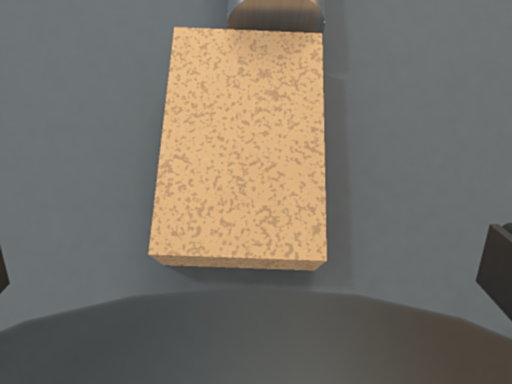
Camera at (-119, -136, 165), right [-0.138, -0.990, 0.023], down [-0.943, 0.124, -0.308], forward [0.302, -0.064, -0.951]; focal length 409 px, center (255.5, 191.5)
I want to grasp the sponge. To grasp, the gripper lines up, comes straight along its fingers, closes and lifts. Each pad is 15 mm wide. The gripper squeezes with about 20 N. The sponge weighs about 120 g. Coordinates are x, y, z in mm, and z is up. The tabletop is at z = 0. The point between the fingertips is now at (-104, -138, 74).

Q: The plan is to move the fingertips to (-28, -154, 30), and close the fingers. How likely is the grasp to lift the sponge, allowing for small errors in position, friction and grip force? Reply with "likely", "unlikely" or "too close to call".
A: too close to call

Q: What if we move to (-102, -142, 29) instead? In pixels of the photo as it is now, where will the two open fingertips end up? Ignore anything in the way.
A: (96, 269) and (418, 267)
